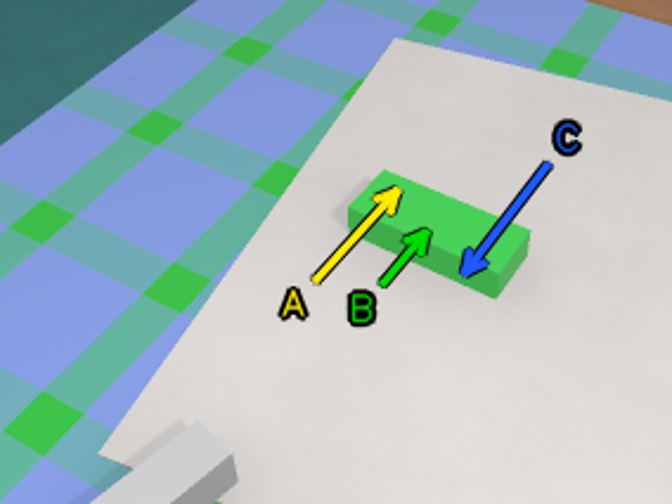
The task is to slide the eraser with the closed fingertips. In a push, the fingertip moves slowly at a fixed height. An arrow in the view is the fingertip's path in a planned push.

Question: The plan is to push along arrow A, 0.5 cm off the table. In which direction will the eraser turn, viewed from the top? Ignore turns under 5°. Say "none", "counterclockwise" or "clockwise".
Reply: clockwise
